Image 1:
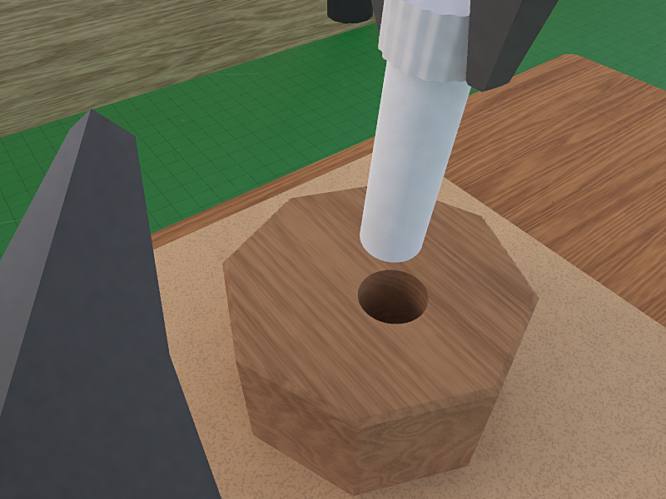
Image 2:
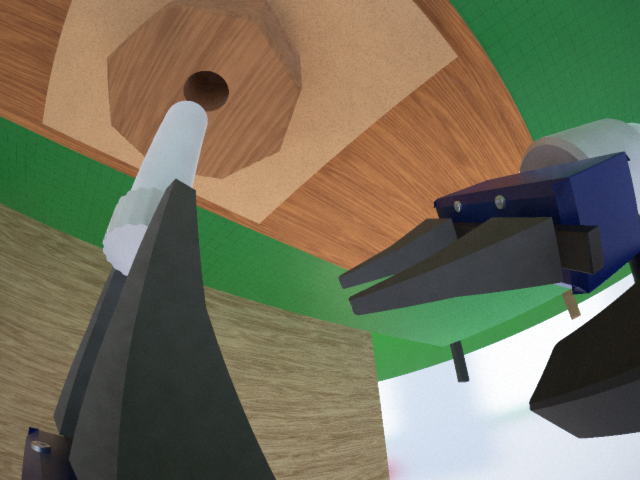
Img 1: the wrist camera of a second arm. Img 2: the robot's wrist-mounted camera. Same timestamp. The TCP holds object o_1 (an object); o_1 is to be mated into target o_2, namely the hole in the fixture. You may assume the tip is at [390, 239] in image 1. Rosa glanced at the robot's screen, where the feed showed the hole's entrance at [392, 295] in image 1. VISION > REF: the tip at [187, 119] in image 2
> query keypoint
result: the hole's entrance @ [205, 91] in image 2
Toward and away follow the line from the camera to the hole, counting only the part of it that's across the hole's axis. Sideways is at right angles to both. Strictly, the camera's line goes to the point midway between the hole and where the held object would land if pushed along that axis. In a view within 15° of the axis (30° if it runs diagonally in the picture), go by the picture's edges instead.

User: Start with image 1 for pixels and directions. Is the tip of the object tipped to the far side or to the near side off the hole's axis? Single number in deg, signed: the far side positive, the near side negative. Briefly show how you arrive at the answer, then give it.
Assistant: If it were straight, the object would be seen about 47° from end-on
It's seen about 41° from end-on
Its back end leans 47 - 41 = 6° to the near side, so its tip points to the far side
Final answer: 6
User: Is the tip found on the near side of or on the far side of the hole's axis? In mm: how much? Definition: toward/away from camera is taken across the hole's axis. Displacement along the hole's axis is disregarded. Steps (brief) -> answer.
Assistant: Image 1: tip at [390, 239], hole at [392, 295]
Image 2: tip at [187, 119], hole at [205, 91]
Let g be the gap along the axis, d the offset away from image 1's camera, and s the offset to the right in image 1
s ≈ -2.3 mm
In image 1 it looks 14.5 mm out along the axis: 0.65 g + 0.76 d + 0.01 s = 14.5
In image 2 it looks -2.2 mm across the axis (right is positive): -0.8 d - 0.61 s = -2.2
Solving: g = 17.1 mm, d = 4.5 mm
Final answer: Far side, 4.5 mm
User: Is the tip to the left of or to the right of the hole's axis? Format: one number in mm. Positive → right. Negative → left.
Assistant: -2.3
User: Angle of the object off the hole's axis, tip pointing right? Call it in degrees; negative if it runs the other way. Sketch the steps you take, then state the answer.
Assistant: Tip at [390, 239]
50 mm back along its center line: [429, 70]
If it were straight, that would be at [410, 55]
The difference has a component of 20.7 px right
At about 5.26 px/mm, that's 20.7 / 5.26 = 3.9 mm
Its back end leans asin(3.9 / 50) = 4° that way, so its tip points left
Final answer: -4
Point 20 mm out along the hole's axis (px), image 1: [399, 244]
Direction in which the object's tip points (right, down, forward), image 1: [-0.06, 0.62, 0.78]
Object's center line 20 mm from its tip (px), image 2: [176, 146]
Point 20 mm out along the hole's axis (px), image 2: [194, 116]
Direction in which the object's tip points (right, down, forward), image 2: [-0.17, -0.75, 0.64]
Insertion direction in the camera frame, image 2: [-0.07, -0.81, 0.58]
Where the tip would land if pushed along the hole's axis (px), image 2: [197, 98]
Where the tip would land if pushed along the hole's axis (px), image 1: [386, 282]
